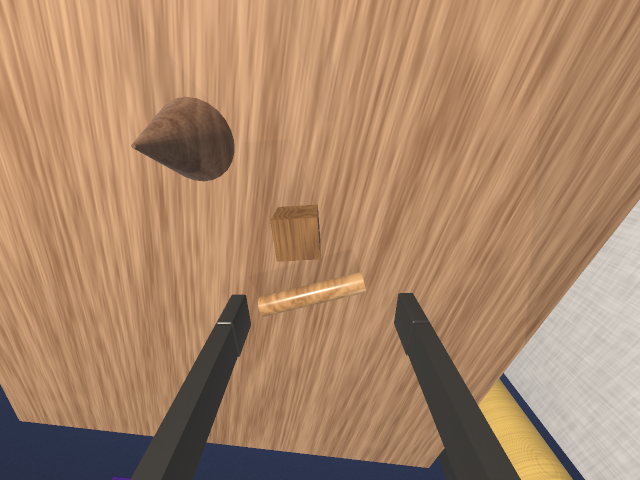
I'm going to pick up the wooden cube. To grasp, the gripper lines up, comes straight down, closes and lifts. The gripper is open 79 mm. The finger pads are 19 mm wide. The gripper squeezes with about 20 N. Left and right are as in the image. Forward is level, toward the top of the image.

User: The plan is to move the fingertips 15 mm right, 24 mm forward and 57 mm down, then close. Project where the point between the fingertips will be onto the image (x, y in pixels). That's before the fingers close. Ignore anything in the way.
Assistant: [343, 228]

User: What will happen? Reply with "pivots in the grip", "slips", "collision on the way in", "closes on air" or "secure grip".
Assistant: collision on the way in
